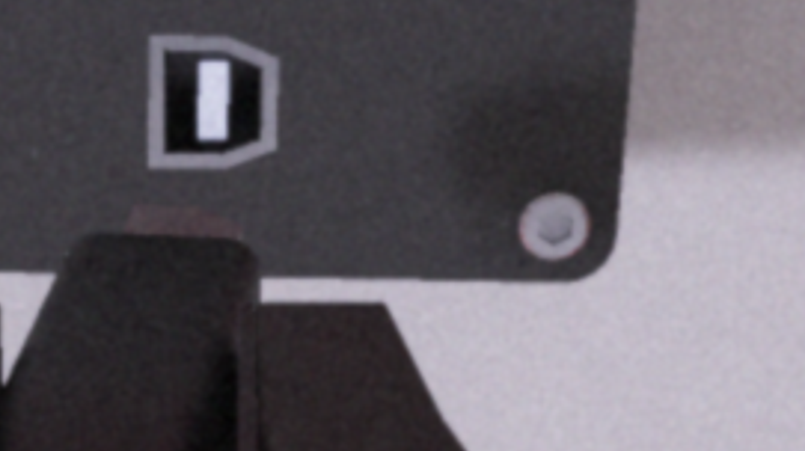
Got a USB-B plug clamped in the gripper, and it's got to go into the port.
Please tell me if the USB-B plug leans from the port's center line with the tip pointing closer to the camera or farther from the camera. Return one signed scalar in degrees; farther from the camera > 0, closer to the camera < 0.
-3

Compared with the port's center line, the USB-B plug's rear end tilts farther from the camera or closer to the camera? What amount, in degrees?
Farther, 3°
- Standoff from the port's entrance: 35 mm
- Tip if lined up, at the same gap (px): (208, 245)
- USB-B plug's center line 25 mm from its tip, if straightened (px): (181, 403)
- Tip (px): (189, 260)

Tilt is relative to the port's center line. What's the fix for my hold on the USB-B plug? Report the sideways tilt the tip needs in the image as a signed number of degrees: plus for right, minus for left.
-6°
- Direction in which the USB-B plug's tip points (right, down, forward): [0.11, -0.41, 0.91]
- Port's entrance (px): (213, 102)
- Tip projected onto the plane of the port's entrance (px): (197, 115)

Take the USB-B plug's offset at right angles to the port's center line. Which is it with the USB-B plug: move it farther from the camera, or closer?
Move it closer to the camera, 1 mm.
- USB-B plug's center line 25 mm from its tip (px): (134, 417)
